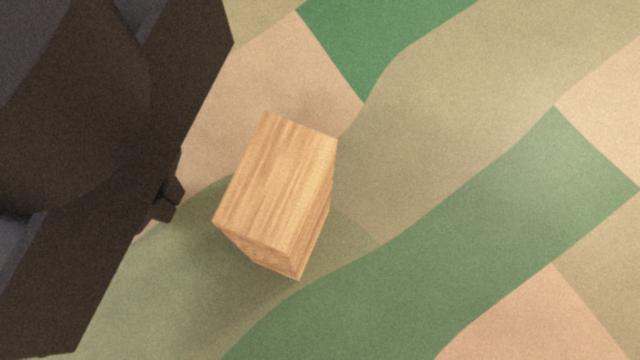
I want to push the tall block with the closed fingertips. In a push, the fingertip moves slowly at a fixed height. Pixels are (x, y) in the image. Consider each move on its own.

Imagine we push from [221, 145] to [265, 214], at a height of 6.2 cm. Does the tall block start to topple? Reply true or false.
true

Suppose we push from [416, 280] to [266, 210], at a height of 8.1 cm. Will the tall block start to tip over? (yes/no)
yes
